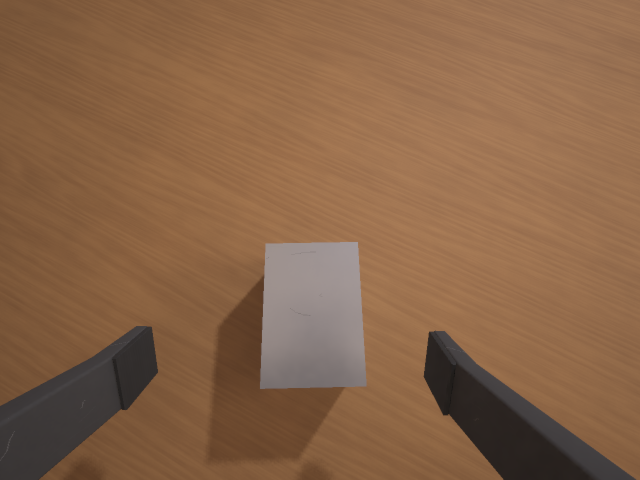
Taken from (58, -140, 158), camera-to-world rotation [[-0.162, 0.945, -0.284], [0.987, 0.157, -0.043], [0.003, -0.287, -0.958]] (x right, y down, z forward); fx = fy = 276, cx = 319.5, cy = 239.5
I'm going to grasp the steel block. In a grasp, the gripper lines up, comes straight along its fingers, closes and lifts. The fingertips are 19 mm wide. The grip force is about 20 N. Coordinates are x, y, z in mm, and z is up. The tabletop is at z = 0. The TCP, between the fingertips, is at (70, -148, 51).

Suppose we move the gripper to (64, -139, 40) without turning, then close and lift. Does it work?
No
